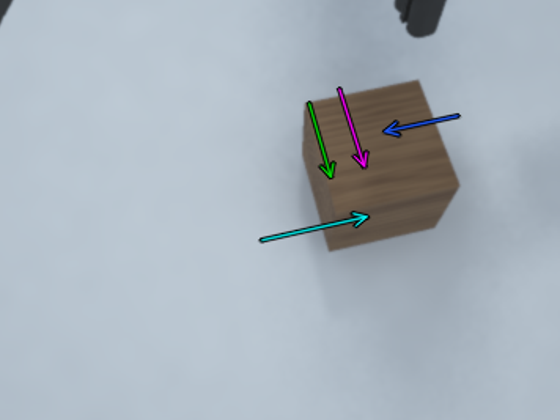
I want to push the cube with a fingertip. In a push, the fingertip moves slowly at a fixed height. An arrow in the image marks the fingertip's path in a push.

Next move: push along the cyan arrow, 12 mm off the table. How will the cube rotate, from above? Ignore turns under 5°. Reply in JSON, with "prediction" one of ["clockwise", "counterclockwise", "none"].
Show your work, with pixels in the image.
The push goes from [261, 240] to [366, 216].
In the image, it goes mostly right.
The center of mass is at [372, 168]. Projected to the push's height, it's at [368, 180].
The push's line passes below the center of mass.
Pushing right, below the center of mass, turns it counterclockwise.
Answer: {"prediction": "counterclockwise"}
